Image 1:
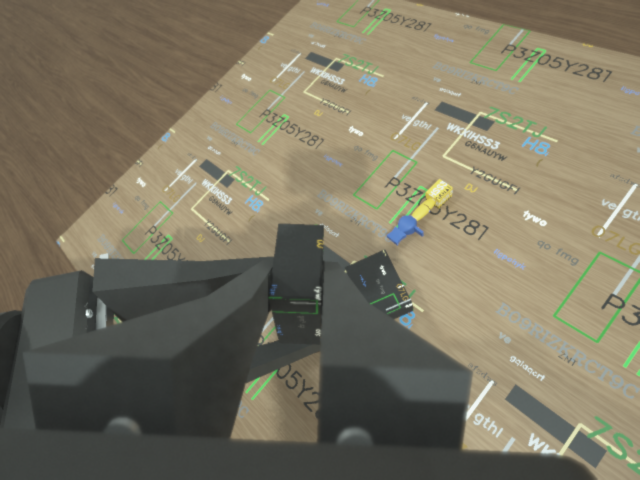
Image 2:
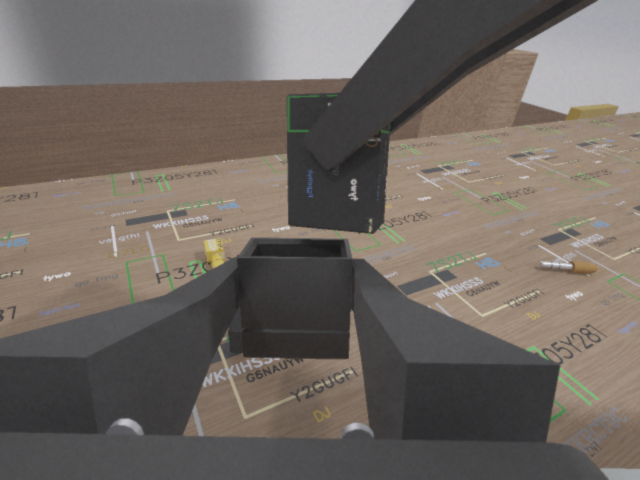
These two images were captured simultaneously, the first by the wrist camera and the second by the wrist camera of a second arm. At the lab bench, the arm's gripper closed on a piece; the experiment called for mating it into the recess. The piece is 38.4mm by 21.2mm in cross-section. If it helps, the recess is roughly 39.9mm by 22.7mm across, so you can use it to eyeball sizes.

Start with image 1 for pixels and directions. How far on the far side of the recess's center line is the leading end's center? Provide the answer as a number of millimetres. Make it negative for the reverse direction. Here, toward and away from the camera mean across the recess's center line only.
-18
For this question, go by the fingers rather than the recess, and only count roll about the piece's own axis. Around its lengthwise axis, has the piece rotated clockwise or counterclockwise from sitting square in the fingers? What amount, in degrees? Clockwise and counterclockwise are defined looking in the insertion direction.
0 deg
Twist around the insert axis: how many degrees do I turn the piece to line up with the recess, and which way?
19°, counterclockwise
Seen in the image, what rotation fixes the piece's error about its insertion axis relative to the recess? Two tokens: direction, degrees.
anticlockwise 19
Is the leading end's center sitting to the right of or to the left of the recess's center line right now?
Right
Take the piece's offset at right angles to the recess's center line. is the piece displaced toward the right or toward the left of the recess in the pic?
toward the right
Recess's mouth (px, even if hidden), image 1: (293, 292)
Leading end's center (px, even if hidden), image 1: (302, 310)
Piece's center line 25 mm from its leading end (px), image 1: (300, 289)
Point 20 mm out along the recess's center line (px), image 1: (290, 275)
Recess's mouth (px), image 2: (297, 247)
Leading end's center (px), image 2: (337, 225)
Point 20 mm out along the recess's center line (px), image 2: (296, 203)
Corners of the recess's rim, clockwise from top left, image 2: (257, 239), (340, 240), (342, 256), (248, 254)
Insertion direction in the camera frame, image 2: [-0.01, 0.95, 0.30]
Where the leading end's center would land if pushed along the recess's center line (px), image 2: (336, 246)
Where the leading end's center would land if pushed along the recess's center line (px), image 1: (303, 318)
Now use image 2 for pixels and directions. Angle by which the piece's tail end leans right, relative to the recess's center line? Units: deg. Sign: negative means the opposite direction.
0
